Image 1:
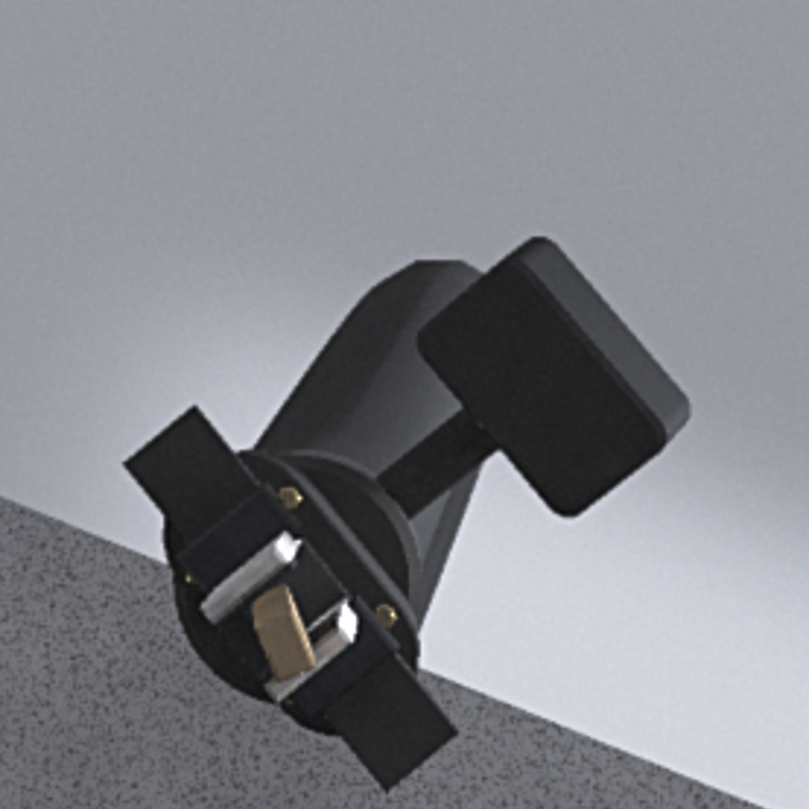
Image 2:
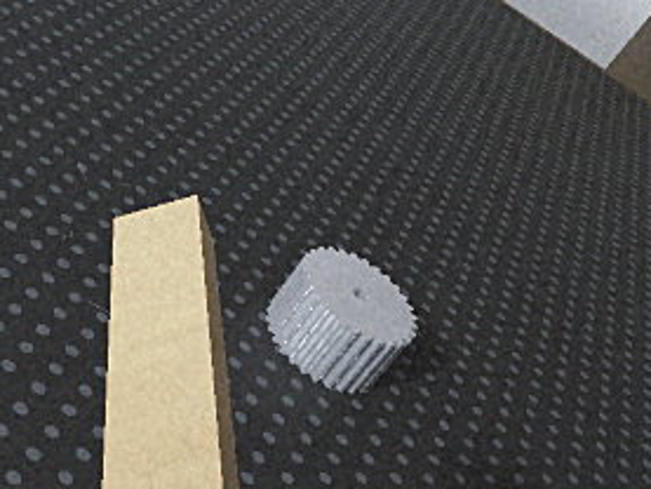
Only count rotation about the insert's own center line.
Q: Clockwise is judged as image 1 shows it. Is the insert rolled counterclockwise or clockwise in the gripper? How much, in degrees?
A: clockwise, 16.7°

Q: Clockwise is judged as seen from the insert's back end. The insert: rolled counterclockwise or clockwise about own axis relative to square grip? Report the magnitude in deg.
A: counterclockwise, 16.7°

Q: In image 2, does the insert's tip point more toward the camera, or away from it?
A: away

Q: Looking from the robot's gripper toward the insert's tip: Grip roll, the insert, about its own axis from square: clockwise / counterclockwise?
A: counterclockwise

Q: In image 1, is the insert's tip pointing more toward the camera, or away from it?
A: toward
